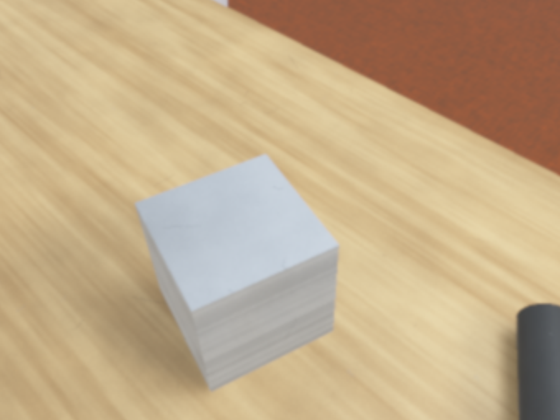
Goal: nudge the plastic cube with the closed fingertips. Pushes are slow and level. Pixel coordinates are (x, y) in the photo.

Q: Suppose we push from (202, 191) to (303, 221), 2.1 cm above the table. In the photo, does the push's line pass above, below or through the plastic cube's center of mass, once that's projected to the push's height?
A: Above it

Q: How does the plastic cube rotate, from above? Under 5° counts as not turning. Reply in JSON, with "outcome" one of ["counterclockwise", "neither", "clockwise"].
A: {"outcome": "clockwise"}
